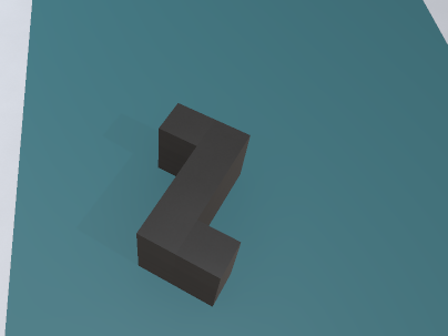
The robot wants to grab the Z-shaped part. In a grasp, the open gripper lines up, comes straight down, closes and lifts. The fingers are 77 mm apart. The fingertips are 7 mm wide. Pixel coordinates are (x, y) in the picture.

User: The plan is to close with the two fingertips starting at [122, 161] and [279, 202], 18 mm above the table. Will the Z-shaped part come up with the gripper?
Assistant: Yes
